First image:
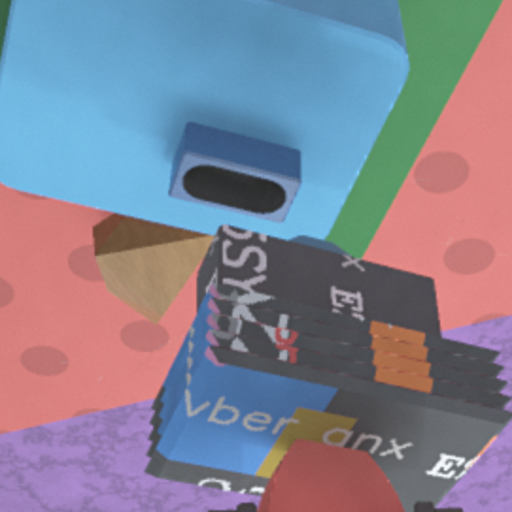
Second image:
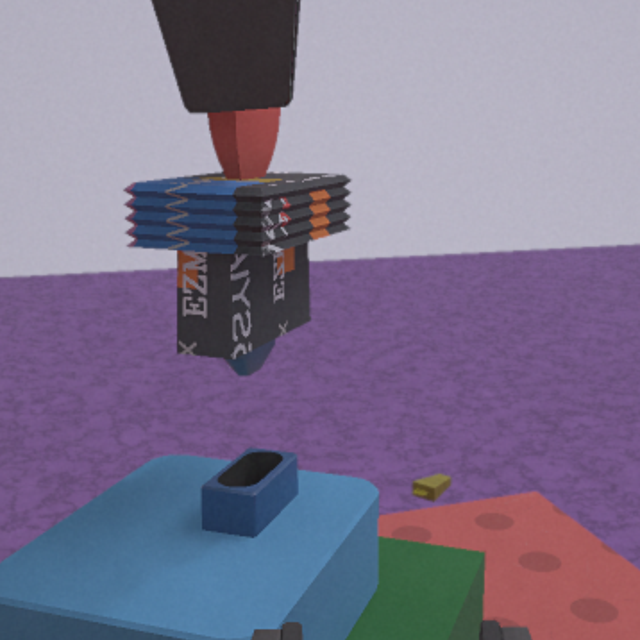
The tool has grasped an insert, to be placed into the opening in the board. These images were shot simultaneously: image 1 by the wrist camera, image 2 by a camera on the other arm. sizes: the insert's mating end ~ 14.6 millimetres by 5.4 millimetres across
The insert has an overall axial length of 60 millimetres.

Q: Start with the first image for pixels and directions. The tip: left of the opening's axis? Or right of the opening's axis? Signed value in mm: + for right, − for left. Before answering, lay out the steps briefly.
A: Tip at [315, 244], opening at [234, 189]
Gap along the axis ≈ 13.7 mm
Pushed straight in, it lands at [312, 182]
Its miss has a component of 78.1 px right
Scale that way ≈ 6.44 px/mm
Offset = 78.1 / 6.44 = 12.1 mm
Answer: +12.1

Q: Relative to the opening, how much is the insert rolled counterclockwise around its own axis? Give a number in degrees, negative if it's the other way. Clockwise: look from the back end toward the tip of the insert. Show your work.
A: Across its tip, its midline runs from [294, 238] to [335, 249]
Matched to the opening, that would run from [294, 239] to [336, 248]
So it's rolled about 2° clockwise
Answer: -2

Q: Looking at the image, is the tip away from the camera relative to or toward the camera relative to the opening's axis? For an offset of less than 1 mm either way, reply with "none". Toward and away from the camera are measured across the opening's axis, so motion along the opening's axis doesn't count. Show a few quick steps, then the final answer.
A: The first image: tip at [315, 244], opening at [234, 189]
The second image: tip at [249, 371], opening at [251, 468]
Let g be the gap along the axis, d the offset away from the first image's camera, and s the offset to the right in the first image
s ≈ 12.1 mm
In the first image it looks 7.3 mm out along the axis: 0.66 g + 0.75 d - 0.04 s = 7.3
In the second image it looks 17.3 mm out along the axis: 0.93 g - 0.05 d + 0.37 s = 17.3
Solving: g = 13.7 mm, d = -1.7 mm
Answer: toward

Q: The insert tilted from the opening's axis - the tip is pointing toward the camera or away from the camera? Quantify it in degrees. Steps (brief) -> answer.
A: Tip at [315, 244]
30 mm back along its center line: [325, 417]
If it were straight, that would be at [321, 417]
The difference has a component of 0.2 px toward the camera
At about 4.95 px/mm, that's 0.2 / 4.95 = 0.0 mm
Its back end leans asin(0.0 / 30) = 0° that way
Answer: 0°

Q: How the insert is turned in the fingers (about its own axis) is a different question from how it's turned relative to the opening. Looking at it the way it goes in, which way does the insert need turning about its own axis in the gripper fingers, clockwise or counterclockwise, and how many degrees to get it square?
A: 23° counterclockwise
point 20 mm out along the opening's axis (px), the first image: [229, 283]
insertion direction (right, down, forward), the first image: [-0.04, -0.64, 0.77]
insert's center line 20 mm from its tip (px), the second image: [247, 262]
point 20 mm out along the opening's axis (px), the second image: [249, 355]
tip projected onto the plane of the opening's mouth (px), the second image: [250, 443]
